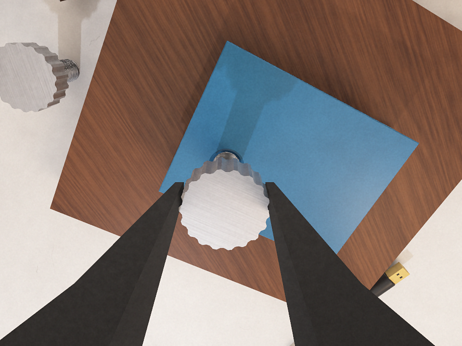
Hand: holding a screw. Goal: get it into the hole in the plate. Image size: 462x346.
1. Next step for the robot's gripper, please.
Shift the screw 1 mm away from the viewer. Then guide it straight in.
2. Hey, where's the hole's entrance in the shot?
[226, 165]
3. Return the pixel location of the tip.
[226, 164]
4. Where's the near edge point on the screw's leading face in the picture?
[226, 151]
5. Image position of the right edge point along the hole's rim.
[241, 166]
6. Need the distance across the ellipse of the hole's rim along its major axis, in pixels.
31 px
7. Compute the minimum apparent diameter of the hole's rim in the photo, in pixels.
29 px
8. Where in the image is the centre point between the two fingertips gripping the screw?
[224, 186]
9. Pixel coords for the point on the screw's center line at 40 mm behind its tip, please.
[224, 207]
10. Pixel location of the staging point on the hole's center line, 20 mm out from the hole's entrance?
[225, 184]
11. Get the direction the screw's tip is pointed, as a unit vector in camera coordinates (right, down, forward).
[-0.01, -0.37, 0.93]
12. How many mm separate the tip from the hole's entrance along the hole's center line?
0 mm
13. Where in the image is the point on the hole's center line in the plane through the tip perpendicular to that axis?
[226, 165]
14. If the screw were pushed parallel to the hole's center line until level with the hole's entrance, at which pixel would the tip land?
[226, 164]
